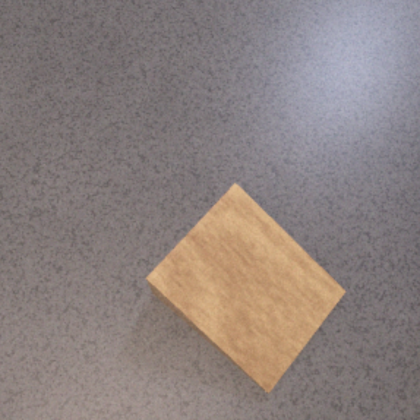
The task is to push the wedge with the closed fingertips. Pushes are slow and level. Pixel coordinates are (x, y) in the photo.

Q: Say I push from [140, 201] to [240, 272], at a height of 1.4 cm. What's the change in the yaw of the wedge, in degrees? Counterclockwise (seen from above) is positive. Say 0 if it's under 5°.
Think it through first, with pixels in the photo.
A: In the photo, it goes mostly right.
The center of mass is at [235, 276]. Projected to the push's height, it's at [236, 271].
The push's line passes through the center of mass.
Pushing right, through the center of mass, slides it with almost no turn.
Answer: 0
